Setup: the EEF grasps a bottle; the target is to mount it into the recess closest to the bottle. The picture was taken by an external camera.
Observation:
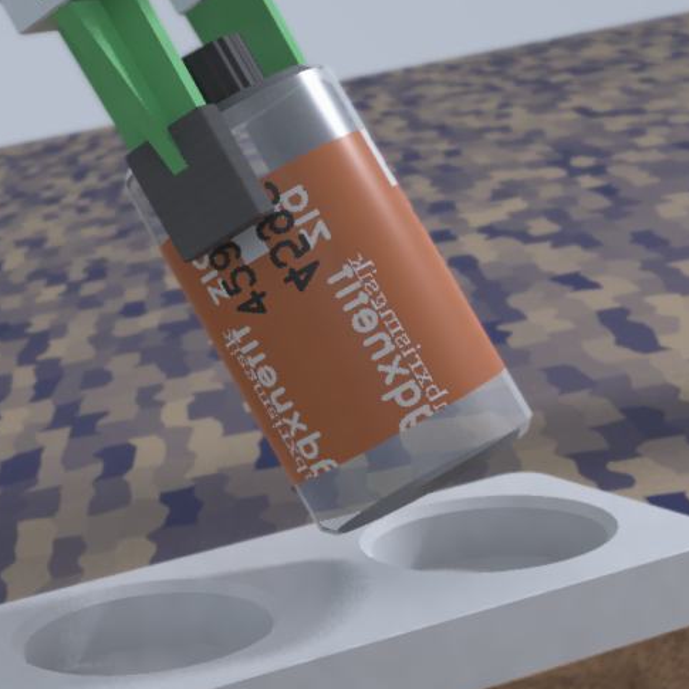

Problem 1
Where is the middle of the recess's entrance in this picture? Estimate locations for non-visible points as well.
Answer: [486, 531]
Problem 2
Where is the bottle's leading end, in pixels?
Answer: [430, 481]
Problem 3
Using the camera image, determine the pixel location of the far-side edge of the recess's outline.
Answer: [482, 499]
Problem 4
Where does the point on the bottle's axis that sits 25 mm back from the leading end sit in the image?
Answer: [362, 363]
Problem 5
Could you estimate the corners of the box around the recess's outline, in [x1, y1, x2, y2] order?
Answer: [370, 497, 607, 569]
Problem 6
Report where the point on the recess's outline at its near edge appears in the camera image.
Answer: [492, 568]
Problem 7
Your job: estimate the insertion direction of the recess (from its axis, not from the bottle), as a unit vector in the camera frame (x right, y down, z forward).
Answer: [0.13, 0.98, 0.17]
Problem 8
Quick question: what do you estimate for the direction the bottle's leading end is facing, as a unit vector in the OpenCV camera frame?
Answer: [0.49, 0.87, -0.08]
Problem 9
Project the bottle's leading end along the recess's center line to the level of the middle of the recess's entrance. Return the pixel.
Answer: [439, 570]
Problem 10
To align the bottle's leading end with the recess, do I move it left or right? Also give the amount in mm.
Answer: 9.6 mm right
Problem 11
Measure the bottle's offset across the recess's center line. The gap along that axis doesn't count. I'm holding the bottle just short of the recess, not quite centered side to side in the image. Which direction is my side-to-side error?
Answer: Leftward.
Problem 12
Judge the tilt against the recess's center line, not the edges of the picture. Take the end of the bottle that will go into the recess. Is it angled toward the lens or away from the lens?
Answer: Toward the lens
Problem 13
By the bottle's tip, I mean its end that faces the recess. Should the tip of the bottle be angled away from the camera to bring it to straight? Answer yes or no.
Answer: yes
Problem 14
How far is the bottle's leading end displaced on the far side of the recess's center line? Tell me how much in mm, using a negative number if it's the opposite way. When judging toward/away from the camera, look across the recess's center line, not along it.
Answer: -21.6
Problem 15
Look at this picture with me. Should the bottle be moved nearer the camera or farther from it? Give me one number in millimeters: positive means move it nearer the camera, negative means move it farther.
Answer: -21.6 mm
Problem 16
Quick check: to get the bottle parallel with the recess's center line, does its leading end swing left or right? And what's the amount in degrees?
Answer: 24° left
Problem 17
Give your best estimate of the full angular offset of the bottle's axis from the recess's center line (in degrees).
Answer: 26
